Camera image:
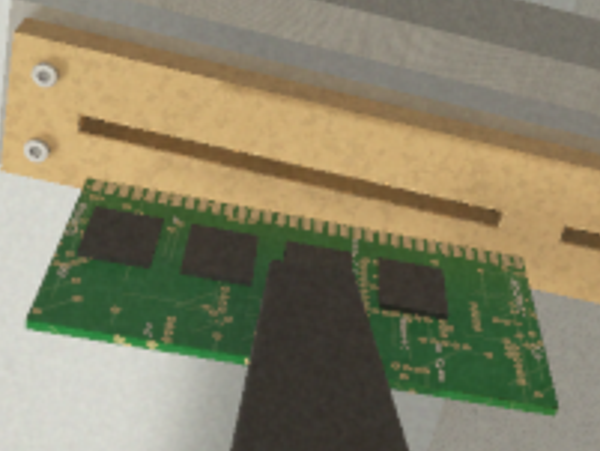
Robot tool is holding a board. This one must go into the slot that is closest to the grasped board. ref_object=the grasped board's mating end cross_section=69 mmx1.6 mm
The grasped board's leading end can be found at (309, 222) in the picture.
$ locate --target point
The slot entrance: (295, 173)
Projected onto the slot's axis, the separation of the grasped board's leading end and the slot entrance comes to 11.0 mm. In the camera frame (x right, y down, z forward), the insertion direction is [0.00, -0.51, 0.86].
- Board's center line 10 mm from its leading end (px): (307, 254)
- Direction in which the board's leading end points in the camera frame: [-0.02, -0.53, 0.85]
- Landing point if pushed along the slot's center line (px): (312, 190)
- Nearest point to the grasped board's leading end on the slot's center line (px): (291, 203)
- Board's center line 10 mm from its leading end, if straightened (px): (306, 253)
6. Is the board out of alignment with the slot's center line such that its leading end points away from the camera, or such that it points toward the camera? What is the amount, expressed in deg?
Toward, 1 degree
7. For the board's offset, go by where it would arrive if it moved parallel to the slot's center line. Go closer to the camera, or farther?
Closer.
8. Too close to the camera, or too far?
Too far.
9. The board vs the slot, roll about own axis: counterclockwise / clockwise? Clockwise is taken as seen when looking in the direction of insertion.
Counterclockwise
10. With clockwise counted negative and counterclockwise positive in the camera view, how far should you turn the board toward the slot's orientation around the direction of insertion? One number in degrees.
-2°
